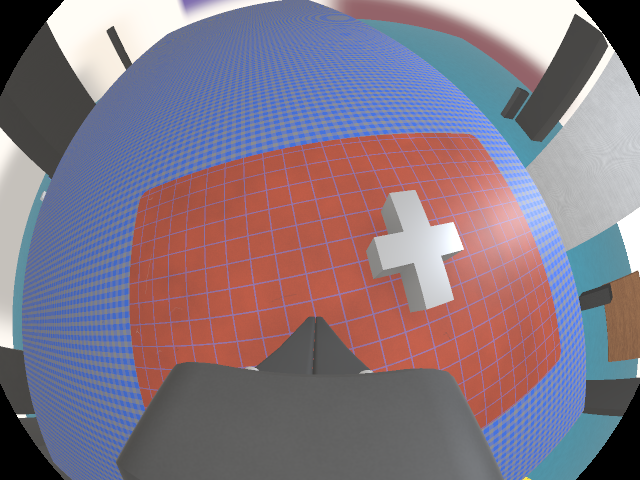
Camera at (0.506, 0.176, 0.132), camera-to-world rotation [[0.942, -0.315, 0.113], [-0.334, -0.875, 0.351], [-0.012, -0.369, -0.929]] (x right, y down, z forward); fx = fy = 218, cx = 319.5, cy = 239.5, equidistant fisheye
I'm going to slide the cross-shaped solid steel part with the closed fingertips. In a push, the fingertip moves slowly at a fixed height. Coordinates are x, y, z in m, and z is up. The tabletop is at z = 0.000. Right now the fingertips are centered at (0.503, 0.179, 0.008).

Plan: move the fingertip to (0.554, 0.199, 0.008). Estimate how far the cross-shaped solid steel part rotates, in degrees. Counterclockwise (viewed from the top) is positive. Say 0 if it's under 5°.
-7
